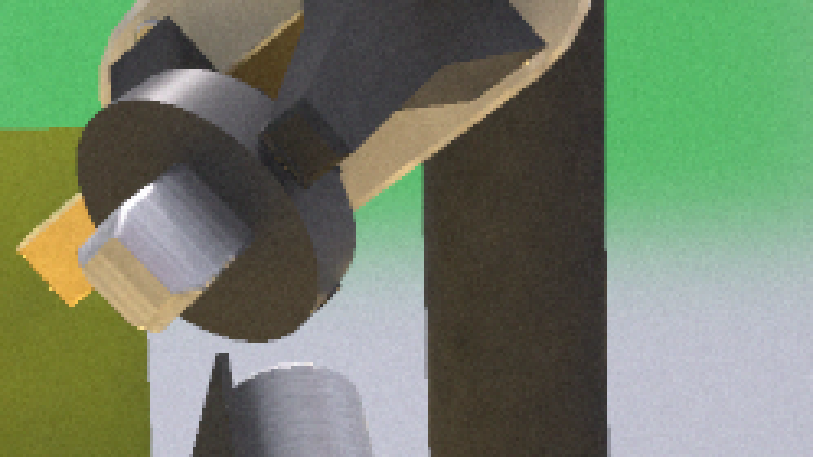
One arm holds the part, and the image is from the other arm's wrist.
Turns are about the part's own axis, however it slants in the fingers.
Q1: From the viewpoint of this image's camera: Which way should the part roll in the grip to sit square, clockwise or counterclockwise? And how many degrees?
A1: Clockwise, 6°
